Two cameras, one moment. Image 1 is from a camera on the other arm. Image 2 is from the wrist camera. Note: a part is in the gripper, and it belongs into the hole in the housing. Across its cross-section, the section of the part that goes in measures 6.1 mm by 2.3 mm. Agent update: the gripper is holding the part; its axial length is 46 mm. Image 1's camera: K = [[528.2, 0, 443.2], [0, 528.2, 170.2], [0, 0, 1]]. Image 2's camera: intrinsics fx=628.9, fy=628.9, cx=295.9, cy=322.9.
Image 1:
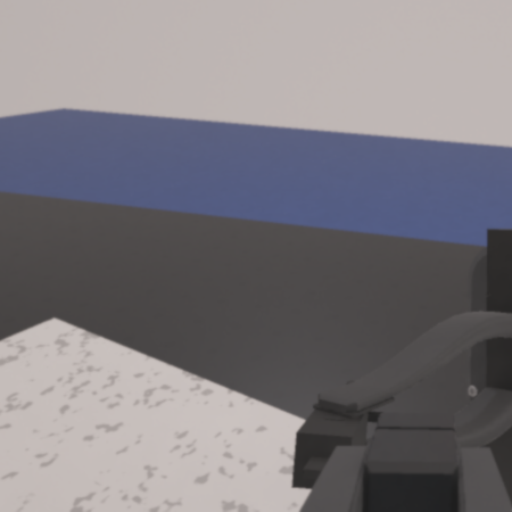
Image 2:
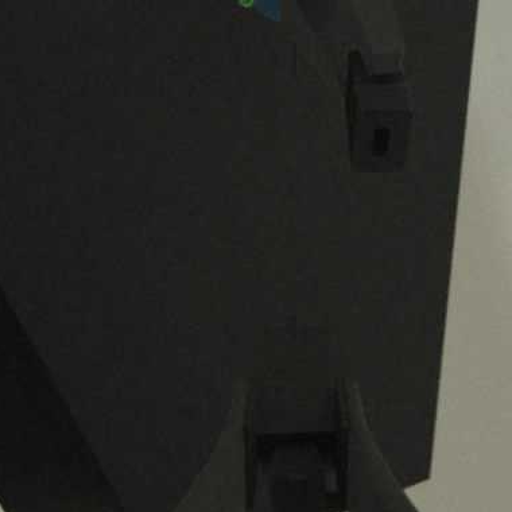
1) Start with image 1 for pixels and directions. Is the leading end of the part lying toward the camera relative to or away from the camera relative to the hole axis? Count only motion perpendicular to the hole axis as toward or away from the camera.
away
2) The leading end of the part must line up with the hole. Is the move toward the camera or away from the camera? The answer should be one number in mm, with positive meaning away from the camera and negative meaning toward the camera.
-25.5
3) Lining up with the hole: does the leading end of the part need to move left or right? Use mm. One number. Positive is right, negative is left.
19.2
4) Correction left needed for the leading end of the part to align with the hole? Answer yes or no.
no
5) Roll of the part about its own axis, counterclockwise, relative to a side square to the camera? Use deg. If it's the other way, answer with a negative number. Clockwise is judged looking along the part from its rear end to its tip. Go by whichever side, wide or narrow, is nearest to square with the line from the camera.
-28
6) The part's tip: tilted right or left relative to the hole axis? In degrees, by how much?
left, 3 degrees
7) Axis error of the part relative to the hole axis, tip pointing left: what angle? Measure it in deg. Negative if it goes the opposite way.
3
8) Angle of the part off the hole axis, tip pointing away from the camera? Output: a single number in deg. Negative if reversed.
2
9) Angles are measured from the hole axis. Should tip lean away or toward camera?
toward
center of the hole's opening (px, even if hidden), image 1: (416, 442)
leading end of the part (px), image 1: (314, 474)
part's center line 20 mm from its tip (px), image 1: (334, 441)
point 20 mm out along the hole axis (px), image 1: (419, 409)
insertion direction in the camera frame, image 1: [0.01, -0.11, -0.99]
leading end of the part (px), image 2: (293, 325)
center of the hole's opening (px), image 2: (380, 142)
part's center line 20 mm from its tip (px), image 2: (295, 404)
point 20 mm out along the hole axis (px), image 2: (390, 207)
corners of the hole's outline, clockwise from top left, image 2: (374, 128), (390, 127), (386, 156), (371, 156)
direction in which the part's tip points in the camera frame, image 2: [-0.03, -0.76, 0.65]
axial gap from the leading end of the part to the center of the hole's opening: 27.8 mm
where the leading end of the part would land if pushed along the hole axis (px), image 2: (292, 234)
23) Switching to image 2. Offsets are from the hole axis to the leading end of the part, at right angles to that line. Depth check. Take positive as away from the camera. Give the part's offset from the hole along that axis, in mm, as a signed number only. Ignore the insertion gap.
+24.1
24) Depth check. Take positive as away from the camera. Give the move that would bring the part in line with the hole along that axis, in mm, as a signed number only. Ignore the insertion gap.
-24.1
